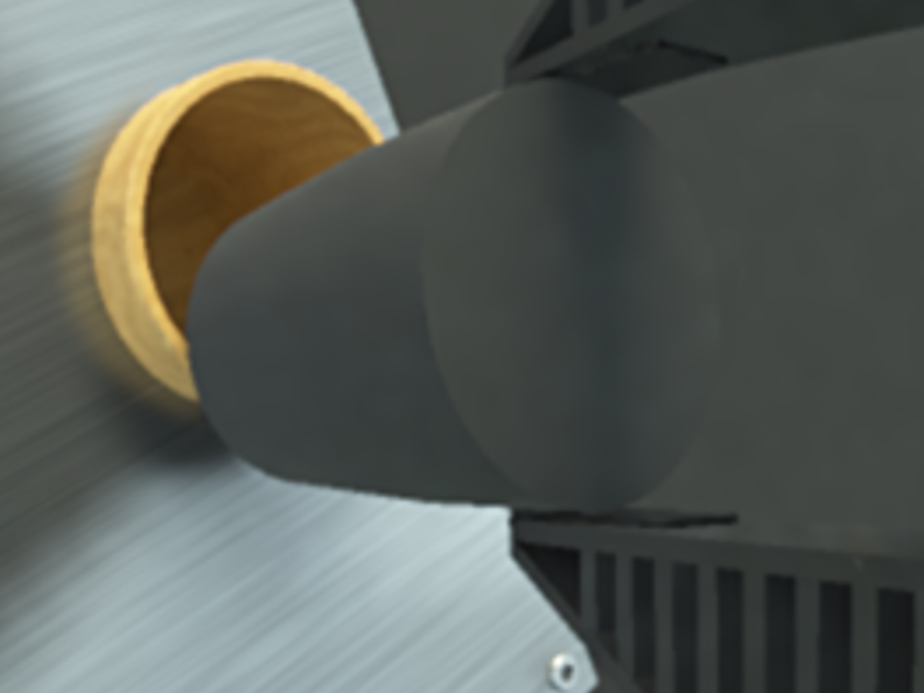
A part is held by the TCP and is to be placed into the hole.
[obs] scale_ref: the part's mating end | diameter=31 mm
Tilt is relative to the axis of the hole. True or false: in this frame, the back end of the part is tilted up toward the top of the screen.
True
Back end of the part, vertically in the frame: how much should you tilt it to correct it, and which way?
2°, down
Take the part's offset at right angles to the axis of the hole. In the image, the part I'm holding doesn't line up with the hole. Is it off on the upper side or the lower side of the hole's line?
lower
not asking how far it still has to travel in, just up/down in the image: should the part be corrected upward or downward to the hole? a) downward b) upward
b
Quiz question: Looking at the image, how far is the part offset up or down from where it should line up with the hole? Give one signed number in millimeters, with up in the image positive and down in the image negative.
-11.0 mm
